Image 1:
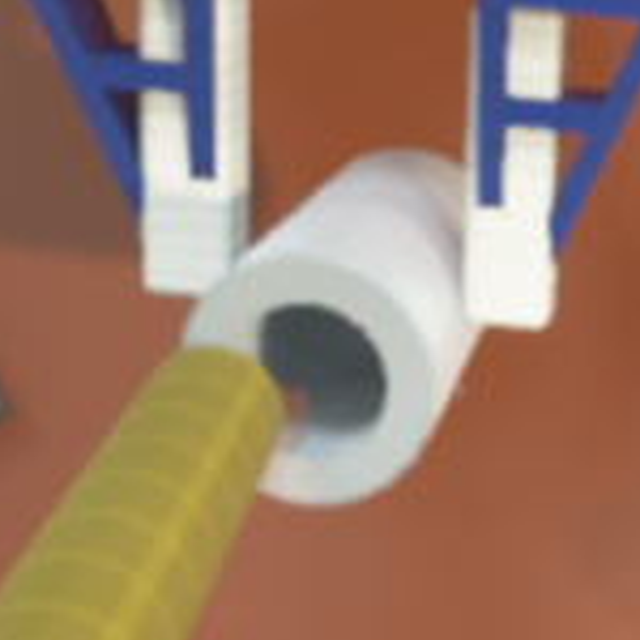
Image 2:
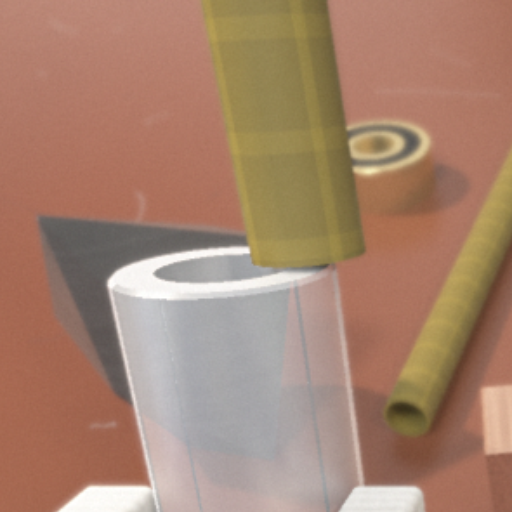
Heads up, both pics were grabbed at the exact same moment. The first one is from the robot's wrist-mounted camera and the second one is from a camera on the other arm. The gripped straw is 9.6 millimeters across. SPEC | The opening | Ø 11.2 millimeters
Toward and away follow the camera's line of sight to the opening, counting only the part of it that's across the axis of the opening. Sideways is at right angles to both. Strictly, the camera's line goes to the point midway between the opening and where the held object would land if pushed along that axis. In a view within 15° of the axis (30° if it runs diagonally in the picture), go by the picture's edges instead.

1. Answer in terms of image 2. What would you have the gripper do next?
Swing the gripped straw's rear end 2 degrees right and 2 degrees closer to the camera, pivoting on its tip. Move the gripped straw 7.0 mm left. Then slide it straight in.
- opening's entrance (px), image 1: (308, 382)
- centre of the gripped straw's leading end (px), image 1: (214, 412)
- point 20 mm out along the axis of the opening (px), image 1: (261, 443)
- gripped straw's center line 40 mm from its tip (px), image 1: (119, 576)
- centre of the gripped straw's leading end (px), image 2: (309, 256)
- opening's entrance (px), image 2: (225, 267)
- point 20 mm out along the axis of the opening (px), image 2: (181, 10)
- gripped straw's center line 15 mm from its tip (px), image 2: (277, 72)
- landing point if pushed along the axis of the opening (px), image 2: (310, 260)
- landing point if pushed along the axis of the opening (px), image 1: (215, 411)
